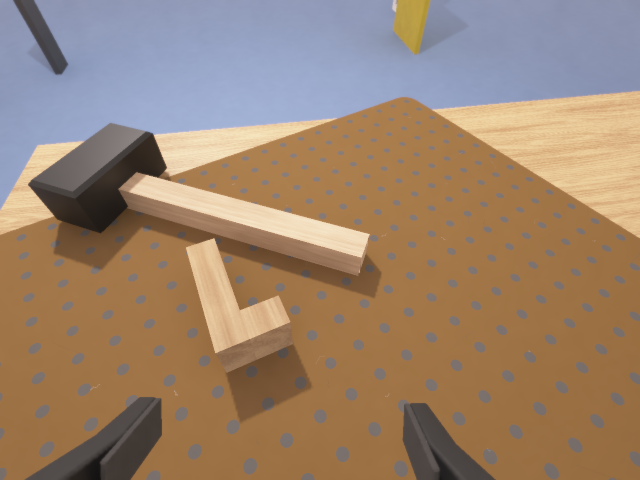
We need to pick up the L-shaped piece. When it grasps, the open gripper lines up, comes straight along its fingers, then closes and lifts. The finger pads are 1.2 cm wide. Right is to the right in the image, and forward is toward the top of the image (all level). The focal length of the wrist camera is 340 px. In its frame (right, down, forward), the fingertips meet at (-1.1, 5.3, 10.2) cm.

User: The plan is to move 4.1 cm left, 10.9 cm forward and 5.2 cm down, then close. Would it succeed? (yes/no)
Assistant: no
